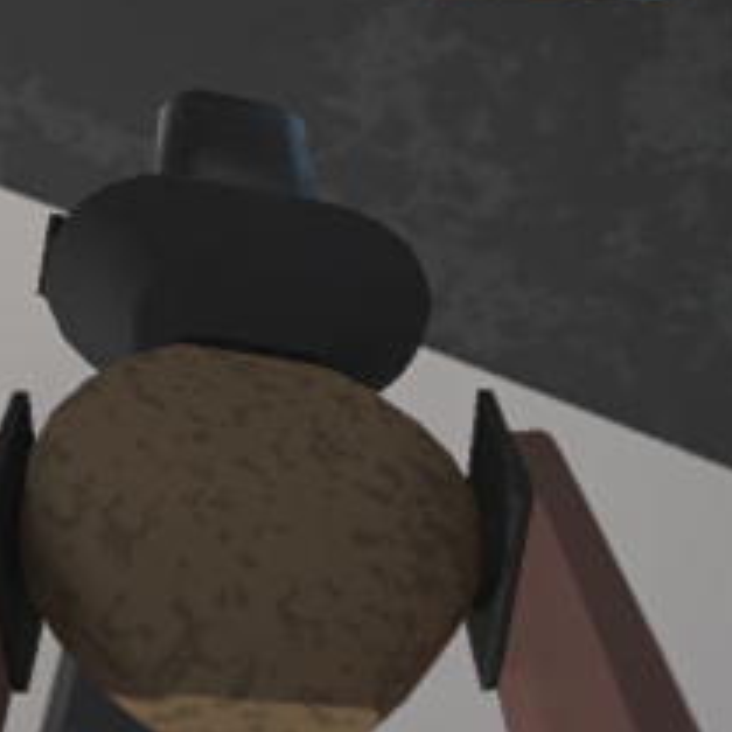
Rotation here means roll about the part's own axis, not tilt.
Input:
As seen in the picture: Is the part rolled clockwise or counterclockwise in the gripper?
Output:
clockwise
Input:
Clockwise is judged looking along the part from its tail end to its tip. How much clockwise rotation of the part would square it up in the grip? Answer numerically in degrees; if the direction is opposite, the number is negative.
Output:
-14
